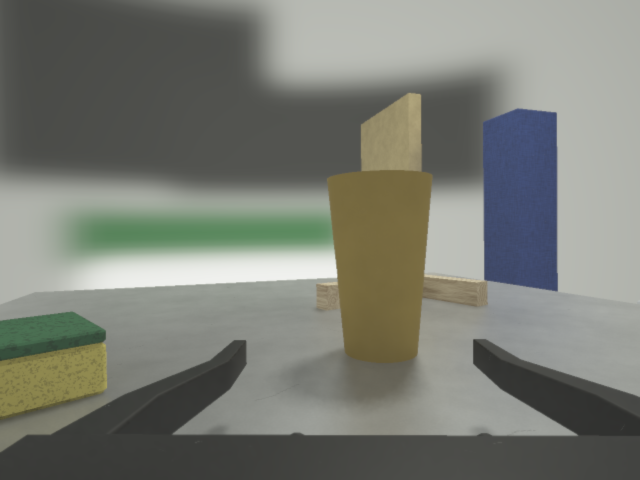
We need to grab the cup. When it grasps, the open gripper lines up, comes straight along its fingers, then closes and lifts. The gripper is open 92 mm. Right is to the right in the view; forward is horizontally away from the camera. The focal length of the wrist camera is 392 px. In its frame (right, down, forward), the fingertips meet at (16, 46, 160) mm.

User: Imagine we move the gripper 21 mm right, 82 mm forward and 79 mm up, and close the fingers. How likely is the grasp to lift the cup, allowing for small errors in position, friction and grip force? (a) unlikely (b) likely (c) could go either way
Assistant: b

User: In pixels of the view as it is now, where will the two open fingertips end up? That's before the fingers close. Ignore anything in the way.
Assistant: (303, 184) and (454, 181)

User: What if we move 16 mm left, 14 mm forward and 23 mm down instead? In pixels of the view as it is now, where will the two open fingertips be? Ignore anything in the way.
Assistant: (218, 395) and (425, 395)

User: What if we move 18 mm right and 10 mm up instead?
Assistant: (289, 328) and (516, 327)

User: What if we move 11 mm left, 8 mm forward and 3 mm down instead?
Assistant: (224, 354) and (439, 353)

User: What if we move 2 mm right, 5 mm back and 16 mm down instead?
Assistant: (250, 395) and (484, 395)

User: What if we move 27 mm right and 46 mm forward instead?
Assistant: (314, 325) and (491, 324)

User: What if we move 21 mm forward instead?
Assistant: (255, 339) and (455, 338)
